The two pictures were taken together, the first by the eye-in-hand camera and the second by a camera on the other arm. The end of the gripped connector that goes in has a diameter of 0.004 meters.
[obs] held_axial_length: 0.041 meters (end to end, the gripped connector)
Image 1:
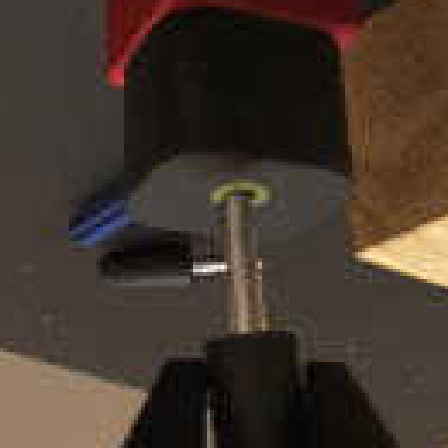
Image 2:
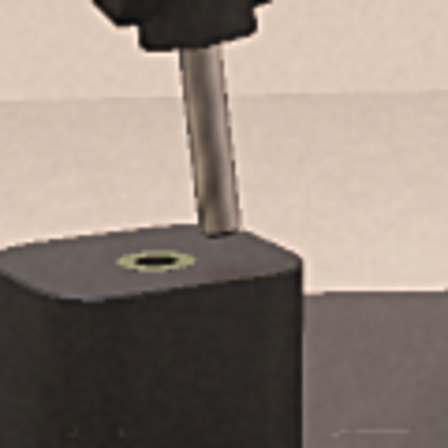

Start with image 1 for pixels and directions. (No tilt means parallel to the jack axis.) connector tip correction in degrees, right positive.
3
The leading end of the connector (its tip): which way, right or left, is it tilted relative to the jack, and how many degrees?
Left, 3°
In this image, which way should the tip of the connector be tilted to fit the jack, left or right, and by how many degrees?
Right, 3 degrees
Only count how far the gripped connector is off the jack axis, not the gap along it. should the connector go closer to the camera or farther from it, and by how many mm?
farther from the camera, 7.3 mm
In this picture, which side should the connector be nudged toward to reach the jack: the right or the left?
It should be nudged toward the right.
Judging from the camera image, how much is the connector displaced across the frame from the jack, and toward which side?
0.8 mm toward the left
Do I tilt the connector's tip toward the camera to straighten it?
No.
